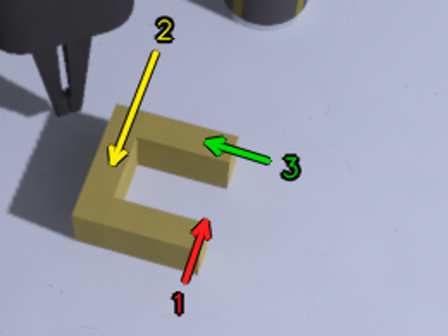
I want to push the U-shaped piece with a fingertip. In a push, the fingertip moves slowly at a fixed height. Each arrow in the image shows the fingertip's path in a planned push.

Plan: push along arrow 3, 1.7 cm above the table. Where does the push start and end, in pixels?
From [267, 161] to [207, 142]

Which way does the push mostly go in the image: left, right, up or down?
left

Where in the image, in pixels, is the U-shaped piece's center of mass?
[146, 186]

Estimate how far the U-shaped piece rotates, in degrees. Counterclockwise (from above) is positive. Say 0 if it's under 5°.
18
